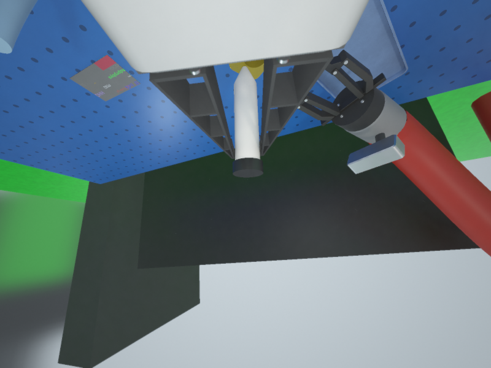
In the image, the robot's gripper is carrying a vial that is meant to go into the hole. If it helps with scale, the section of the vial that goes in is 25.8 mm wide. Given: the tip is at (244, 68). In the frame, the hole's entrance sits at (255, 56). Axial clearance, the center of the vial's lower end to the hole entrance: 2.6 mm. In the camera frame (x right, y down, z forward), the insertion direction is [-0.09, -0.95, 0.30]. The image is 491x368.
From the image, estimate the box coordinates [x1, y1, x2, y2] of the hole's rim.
[243, 44, 267, 67]
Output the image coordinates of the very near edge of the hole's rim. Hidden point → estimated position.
(254, 44)
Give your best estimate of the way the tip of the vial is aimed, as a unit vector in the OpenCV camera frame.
[-0.02, -0.98, 0.21]
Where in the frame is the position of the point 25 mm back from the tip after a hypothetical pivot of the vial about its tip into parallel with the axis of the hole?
(246, 85)
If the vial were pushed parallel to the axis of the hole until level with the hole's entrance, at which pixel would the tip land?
(244, 66)
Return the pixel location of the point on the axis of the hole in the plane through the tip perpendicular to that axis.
(255, 58)
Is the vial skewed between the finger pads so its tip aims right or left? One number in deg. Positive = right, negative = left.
3
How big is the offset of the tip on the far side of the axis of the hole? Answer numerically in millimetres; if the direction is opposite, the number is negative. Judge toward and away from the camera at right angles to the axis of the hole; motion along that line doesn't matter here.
8.9
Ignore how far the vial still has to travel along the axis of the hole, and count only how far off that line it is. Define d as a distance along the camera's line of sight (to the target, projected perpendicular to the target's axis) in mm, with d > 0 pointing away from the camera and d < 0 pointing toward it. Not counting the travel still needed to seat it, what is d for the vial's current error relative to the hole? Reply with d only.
8.9
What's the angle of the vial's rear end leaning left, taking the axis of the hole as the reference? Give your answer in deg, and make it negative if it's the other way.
5
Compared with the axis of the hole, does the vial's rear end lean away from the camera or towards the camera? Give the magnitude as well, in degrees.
5 degrees away
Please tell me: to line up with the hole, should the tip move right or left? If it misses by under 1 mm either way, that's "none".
Right
